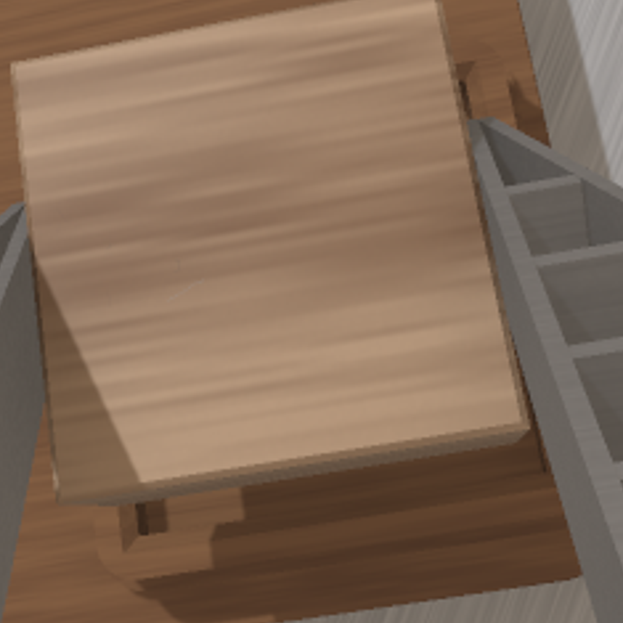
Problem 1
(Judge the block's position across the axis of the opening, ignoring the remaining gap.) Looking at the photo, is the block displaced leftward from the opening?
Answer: Yes

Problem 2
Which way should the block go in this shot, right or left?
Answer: It should go right.

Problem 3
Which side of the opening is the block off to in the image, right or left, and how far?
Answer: Left, 1.3 mm
